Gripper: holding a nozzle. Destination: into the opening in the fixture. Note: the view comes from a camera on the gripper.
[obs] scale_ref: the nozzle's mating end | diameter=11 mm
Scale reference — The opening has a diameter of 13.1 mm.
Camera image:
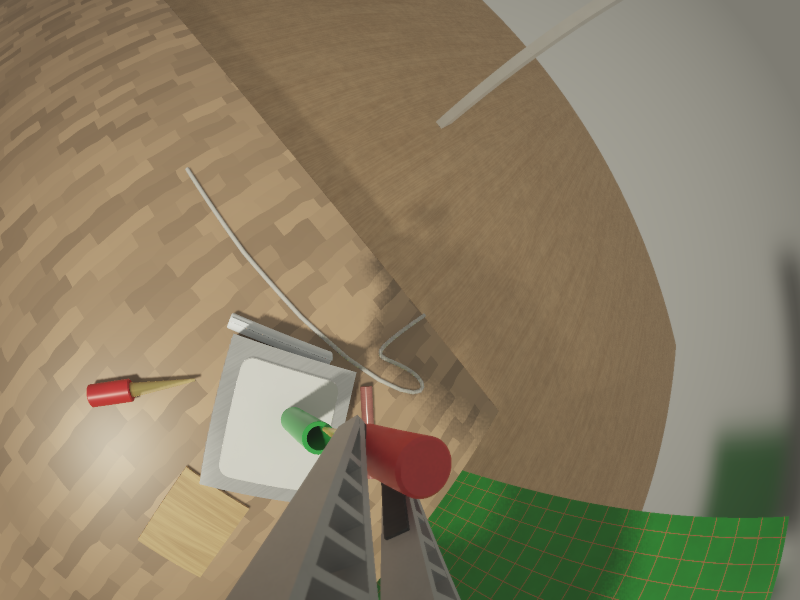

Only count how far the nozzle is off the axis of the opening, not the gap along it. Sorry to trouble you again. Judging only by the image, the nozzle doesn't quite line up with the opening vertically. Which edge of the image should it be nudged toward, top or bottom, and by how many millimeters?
Bottom, 4.8 mm

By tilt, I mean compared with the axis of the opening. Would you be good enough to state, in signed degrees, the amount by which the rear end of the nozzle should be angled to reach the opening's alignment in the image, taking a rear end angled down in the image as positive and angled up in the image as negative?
+4°

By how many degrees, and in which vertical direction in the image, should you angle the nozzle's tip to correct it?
4° up

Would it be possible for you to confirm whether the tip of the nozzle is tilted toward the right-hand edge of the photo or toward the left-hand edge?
It is tilted toward the right-hand edge.

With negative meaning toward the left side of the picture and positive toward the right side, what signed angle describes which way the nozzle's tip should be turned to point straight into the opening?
-2°

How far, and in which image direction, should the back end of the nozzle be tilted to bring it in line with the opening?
2° to the right

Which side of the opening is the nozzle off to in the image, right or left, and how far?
Right, 2.8 mm
